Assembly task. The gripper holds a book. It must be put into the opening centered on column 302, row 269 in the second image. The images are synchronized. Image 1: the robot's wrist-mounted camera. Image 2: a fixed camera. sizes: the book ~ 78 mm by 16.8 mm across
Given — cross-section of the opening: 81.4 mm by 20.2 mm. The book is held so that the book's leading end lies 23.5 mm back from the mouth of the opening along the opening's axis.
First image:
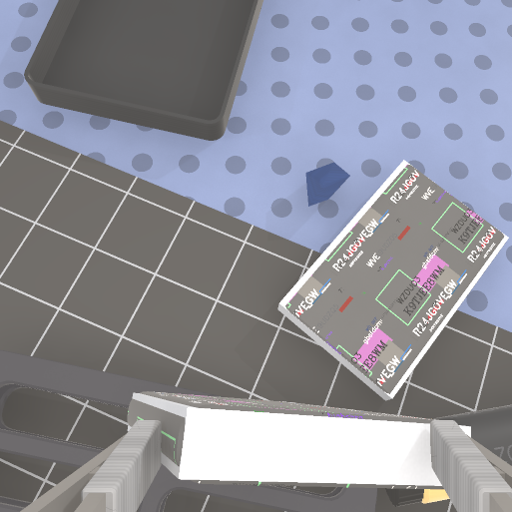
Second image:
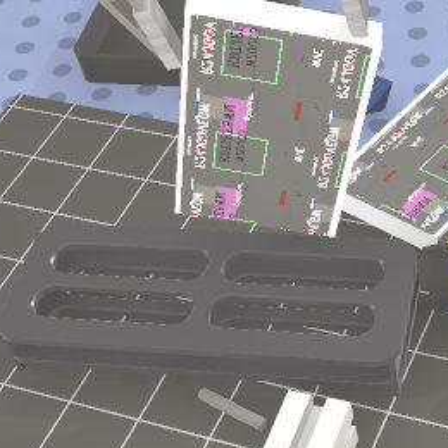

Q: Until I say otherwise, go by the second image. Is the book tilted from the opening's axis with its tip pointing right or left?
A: left
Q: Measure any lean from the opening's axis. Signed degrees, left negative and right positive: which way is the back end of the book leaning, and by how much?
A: +15°
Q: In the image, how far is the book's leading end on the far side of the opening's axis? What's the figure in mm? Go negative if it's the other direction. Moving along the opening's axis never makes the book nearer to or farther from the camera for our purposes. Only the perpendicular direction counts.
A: +21
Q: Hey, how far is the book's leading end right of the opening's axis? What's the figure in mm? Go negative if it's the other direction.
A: -16
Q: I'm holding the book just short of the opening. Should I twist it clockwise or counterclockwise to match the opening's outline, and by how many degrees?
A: Clockwise, 8 degrees.
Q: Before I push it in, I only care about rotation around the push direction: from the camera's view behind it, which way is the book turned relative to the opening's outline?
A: Counterclockwise
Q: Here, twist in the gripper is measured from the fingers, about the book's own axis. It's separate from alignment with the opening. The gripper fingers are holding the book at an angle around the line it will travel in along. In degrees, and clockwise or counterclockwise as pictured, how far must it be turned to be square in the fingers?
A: 5 degrees, counterclockwise
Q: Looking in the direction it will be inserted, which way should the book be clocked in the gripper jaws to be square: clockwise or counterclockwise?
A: Counterclockwise
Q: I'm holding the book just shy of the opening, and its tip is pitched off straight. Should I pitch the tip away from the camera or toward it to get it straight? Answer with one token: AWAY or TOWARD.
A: TOWARD
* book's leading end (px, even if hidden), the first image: (219, 417)
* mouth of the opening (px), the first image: (261, 459)
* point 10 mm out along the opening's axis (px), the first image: (262, 460)
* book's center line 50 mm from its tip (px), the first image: (253, 426)
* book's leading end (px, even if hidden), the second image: (256, 213)
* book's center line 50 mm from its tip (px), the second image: (266, 140)
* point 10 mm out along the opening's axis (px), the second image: (299, 255)
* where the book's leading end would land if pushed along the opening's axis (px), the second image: (265, 247)
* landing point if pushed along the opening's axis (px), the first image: (221, 419)
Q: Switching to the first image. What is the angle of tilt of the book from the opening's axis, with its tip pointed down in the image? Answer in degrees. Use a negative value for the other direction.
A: -6
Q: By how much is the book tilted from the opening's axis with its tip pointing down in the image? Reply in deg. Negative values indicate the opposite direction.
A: -6
